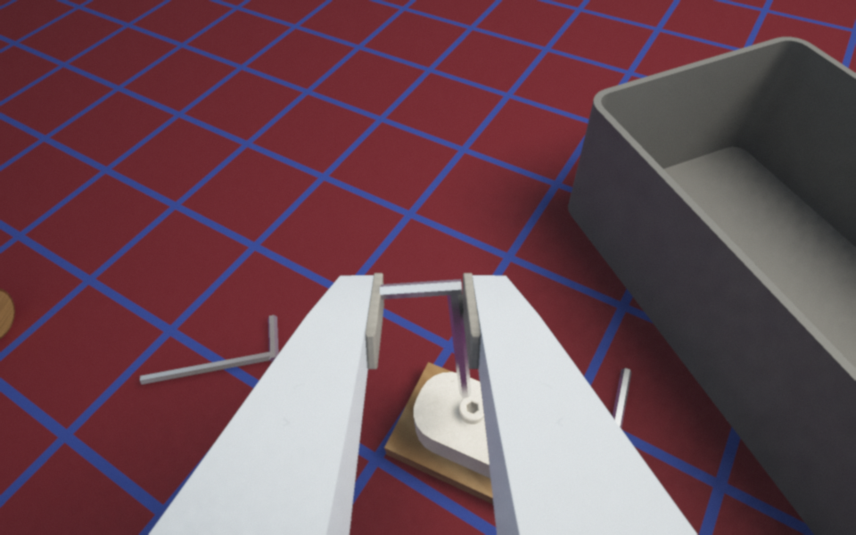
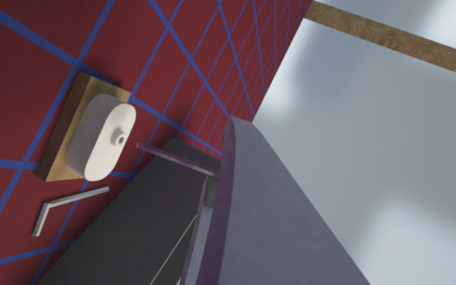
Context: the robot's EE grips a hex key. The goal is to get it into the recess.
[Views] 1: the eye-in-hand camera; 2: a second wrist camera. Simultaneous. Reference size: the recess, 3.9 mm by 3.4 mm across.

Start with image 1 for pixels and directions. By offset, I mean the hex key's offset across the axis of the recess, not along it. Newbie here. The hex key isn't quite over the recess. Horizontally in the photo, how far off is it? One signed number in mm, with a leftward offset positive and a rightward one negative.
+2 mm
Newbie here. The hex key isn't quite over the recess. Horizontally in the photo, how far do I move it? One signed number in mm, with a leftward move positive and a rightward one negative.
-2 mm
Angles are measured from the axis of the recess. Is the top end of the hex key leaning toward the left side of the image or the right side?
Left side
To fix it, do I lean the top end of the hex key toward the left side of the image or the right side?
Right side
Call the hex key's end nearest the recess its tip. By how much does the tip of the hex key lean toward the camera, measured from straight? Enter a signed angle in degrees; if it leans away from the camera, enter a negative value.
5°
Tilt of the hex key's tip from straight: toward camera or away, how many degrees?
Toward, 5°
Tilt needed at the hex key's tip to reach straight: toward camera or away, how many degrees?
Away, 5°
